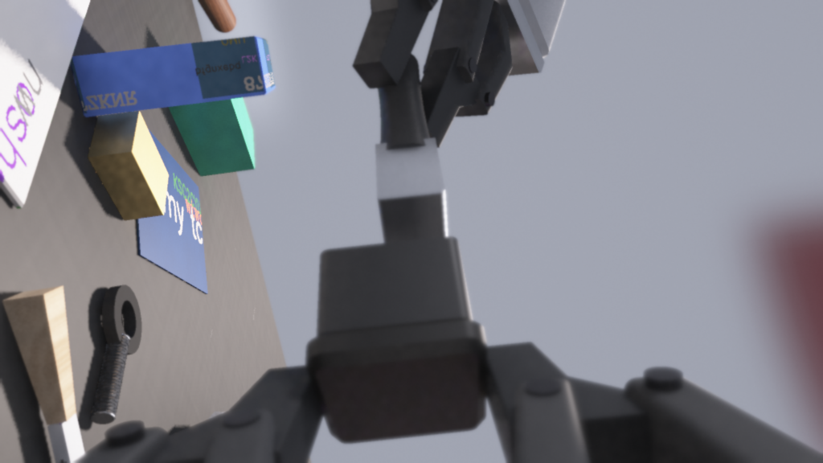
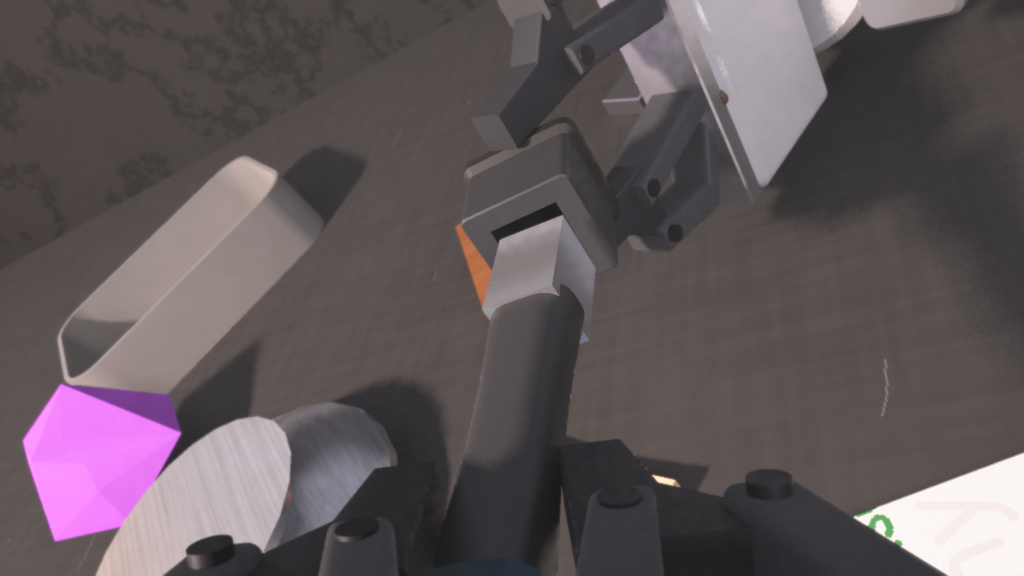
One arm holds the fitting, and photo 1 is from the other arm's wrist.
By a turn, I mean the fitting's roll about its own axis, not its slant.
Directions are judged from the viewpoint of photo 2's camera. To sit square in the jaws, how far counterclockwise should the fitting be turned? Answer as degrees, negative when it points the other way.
-24

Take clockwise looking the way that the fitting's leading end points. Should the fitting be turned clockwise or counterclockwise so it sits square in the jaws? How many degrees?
clockwise, 24°
